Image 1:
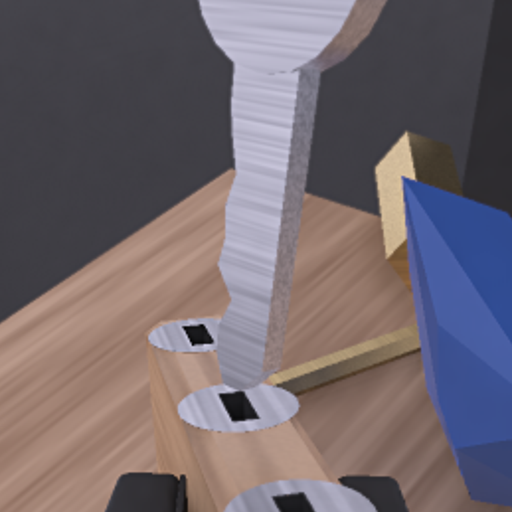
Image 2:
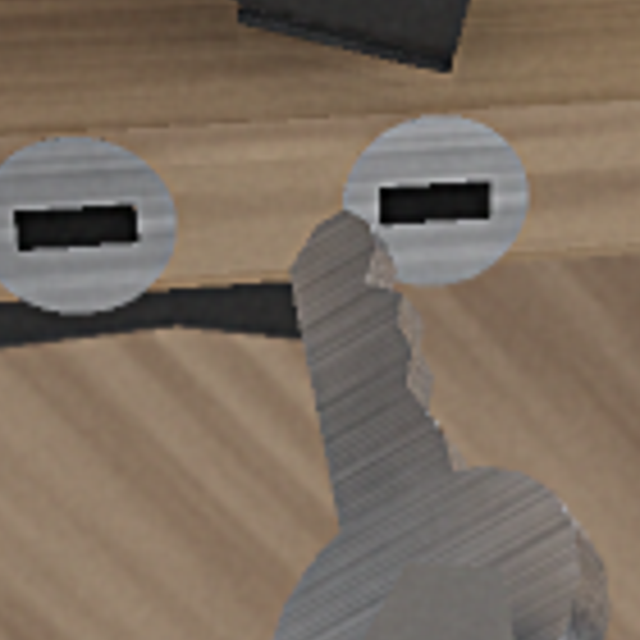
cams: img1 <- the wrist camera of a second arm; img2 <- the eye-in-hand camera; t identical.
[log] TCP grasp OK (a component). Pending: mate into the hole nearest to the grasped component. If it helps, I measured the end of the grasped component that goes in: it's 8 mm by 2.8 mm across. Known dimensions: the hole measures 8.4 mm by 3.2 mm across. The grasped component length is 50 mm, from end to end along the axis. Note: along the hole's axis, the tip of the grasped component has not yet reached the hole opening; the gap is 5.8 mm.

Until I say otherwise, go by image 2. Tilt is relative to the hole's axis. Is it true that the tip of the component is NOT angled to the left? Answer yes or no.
yes

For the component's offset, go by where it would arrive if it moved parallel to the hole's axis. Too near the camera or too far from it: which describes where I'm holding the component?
Too near the camera.

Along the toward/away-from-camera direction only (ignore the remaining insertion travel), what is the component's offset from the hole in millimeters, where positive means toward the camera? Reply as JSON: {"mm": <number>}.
{"mm": 3.4}

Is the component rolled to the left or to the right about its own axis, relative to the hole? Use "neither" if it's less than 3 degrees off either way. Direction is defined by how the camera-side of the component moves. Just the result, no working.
Left

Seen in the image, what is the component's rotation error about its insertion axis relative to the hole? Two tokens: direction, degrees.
anticlockwise 32

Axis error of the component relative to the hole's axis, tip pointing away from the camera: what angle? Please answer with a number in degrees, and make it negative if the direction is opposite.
-8

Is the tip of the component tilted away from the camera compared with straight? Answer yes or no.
no
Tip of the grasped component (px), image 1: (240, 385)
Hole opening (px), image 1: (238, 406)
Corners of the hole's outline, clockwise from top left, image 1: (217, 394), (243, 391), (260, 419), (232, 422)
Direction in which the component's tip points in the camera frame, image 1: [-0.09, 0.88, 0.46]
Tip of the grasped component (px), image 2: (342, 229)
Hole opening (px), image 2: (436, 202)
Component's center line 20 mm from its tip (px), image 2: (384, 409)
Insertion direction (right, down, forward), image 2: [-0.26, -0.54, 0.80]
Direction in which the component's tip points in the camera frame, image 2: [-0.24, -0.65, 0.72]
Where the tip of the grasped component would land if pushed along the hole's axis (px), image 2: (331, 193)
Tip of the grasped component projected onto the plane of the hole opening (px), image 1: (242, 435)
